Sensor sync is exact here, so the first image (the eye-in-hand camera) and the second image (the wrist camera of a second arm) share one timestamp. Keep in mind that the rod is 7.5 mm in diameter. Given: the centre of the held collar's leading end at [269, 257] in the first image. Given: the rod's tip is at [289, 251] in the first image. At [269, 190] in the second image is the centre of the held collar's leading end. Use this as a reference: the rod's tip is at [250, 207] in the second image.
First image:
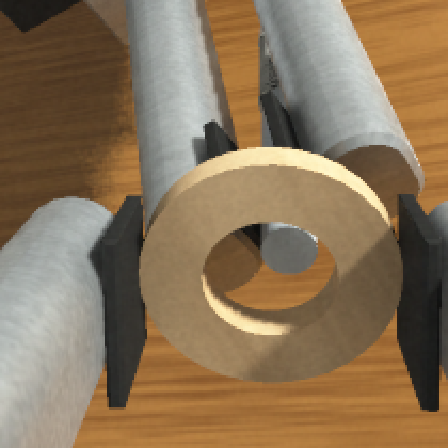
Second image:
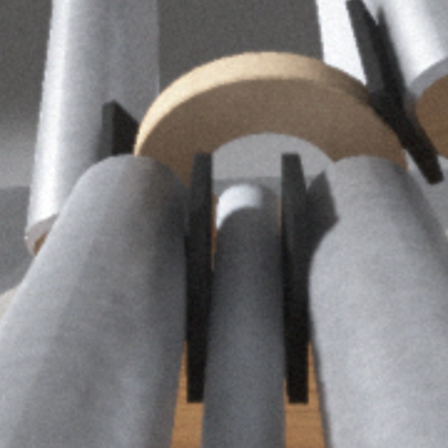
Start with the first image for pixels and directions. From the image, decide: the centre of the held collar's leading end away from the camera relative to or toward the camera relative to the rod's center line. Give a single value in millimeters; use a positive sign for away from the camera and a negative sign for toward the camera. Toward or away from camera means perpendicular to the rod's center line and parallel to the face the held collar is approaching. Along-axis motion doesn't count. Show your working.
The first image: leading end at [269, 257], rod at [289, 251]
The second image: leading end at [269, 190], rod at [250, 207]
Let g be the gap along the axis, d the offset away from the first image's camera, and s the offset to the right in the first image
s ≈ -2.6 mm
In the first image it looks 0.7 mm out along the axis: 0.6 g + 0.8 d + 0.02 s = 0.7
In the second image it looks 2.0 mm out along the axis: 0.69 g - 0.64 d - 0.34 s = 2.0
Solving: g = 1.5 mm, d = -0.2 mm
Answer: -0.2

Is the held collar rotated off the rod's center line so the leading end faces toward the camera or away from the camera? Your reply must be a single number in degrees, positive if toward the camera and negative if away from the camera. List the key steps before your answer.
Leading end at [269, 257]
10 mm back along its center line: [270, 310]
If it were straight, that would be at [270, 311]
The difference has a component of 0.7 px toward the camera
At about 6.84 px/mm, that's 0.7 / 6.84 = 0.1 mm
Its tail end leans asin(0.1 / 10) = 1° that way, so its leading end points away from the camera
Answer: -1

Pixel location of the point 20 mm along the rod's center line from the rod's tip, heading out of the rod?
[295, 368]

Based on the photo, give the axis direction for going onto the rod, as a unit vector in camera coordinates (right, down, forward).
[0.04, -0.36, 0.93]

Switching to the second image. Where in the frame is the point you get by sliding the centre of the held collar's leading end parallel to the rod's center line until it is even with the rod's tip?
[269, 199]

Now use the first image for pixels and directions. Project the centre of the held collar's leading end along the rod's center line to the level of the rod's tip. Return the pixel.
[269, 250]

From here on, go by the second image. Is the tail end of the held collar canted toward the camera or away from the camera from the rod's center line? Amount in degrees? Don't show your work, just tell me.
1° toward
